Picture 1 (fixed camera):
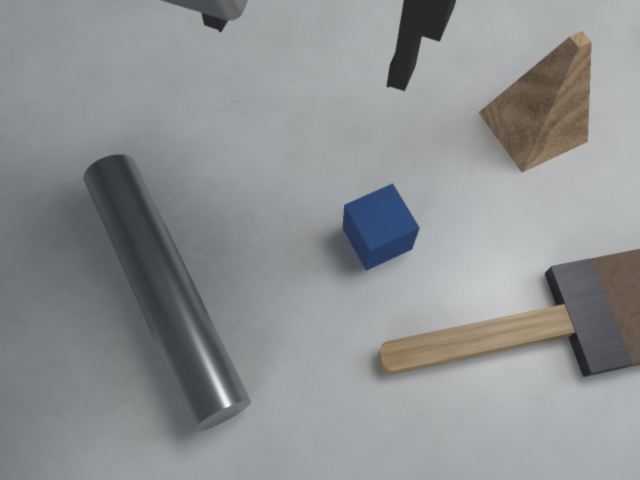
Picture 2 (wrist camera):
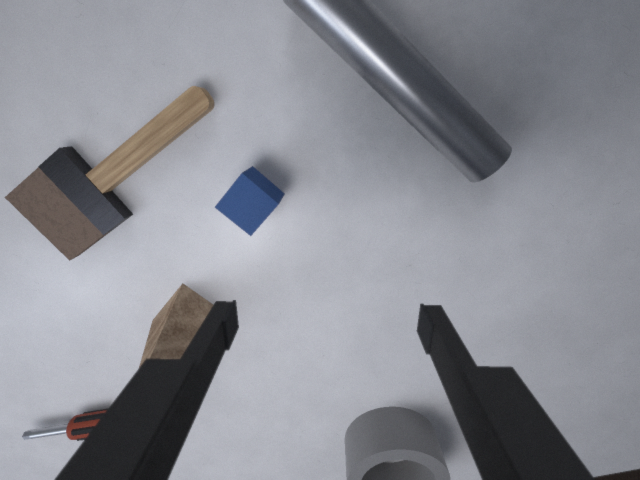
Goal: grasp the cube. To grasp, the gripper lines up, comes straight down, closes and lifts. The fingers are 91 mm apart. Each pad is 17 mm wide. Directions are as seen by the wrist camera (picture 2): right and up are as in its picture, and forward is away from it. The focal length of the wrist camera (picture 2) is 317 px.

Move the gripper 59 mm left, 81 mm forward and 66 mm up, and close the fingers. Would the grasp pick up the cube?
Yes.

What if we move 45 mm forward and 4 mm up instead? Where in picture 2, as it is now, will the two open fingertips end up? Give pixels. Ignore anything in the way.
(255, 291) and (396, 293)

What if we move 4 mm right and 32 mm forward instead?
(257, 302) and (408, 304)
